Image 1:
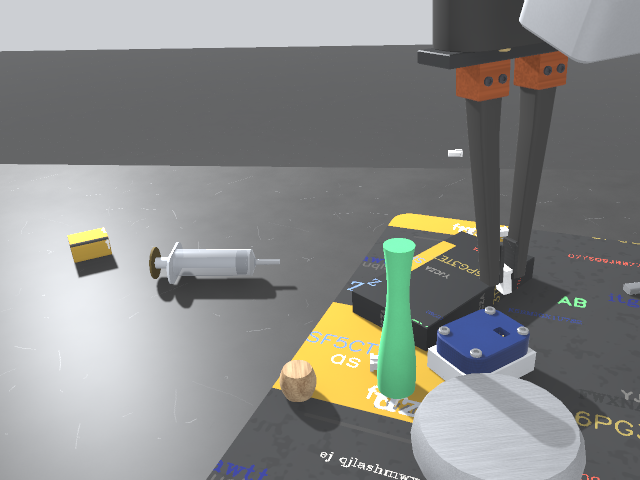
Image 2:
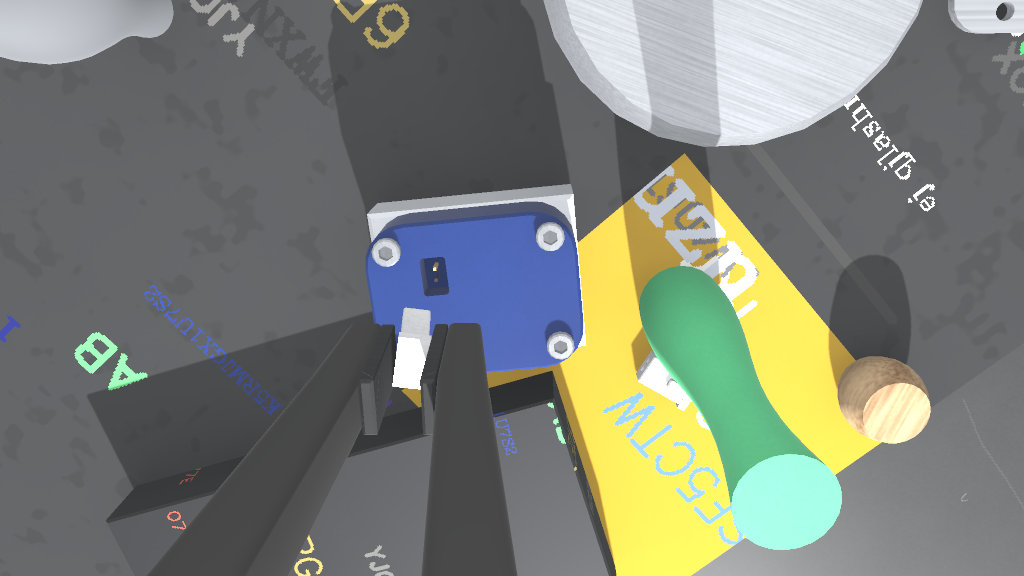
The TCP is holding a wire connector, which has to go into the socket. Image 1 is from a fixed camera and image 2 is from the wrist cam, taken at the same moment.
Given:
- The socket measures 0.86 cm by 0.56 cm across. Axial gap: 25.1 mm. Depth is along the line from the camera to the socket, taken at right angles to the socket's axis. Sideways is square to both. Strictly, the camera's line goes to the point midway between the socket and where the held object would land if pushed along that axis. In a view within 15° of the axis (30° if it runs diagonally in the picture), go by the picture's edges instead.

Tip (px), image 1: [504, 290]
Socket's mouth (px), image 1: [501, 331]
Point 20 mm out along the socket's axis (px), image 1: [505, 301]
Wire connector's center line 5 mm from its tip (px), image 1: [503, 282]
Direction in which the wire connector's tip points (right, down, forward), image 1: [0.17, 0.89, 0.42]
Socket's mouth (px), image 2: [434, 276]
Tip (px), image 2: [414, 327]
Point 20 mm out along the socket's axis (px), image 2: [421, 306]
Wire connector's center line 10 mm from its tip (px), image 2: [412, 351]
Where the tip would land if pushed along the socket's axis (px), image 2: [431, 287]
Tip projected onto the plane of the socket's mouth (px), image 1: [499, 329]

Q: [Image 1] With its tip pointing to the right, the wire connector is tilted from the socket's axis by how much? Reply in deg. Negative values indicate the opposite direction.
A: 7.4

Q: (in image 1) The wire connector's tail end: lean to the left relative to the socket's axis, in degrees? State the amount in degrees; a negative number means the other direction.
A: 7.4

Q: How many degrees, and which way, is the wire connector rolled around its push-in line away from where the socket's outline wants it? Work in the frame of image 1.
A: 15.5° clockwise.

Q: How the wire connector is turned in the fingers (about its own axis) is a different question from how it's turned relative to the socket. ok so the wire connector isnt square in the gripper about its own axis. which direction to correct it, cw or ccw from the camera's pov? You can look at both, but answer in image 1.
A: ccw

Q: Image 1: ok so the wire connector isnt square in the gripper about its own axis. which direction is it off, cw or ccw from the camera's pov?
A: cw

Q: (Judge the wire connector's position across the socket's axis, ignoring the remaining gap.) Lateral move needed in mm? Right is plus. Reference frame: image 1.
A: 1 mm

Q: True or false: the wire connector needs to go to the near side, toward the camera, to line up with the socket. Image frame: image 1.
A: True

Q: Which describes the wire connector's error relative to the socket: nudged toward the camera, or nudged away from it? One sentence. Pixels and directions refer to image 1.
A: It's nudged away from the camera.

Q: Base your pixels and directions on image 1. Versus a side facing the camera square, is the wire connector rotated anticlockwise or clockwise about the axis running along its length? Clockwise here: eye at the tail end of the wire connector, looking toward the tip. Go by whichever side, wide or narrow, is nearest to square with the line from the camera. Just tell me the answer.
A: Anticlockwise
